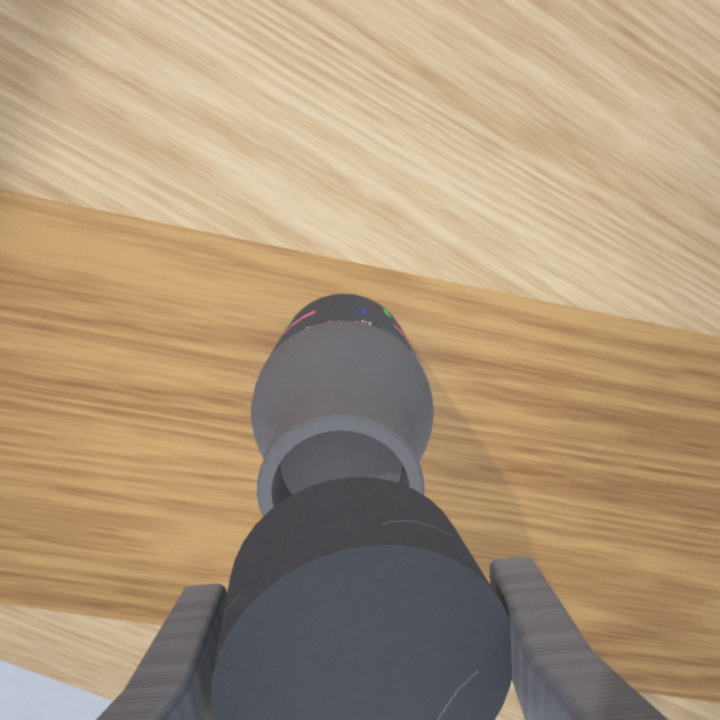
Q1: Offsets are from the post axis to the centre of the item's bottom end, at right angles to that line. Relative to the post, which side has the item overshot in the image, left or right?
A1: Right

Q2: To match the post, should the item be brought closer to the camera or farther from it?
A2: Closer

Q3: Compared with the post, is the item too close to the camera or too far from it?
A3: Too far

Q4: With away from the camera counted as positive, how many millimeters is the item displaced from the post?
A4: 4.7 mm

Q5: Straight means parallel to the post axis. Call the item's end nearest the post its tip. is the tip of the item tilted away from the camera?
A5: yes

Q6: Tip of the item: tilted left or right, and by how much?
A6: Left by 7°
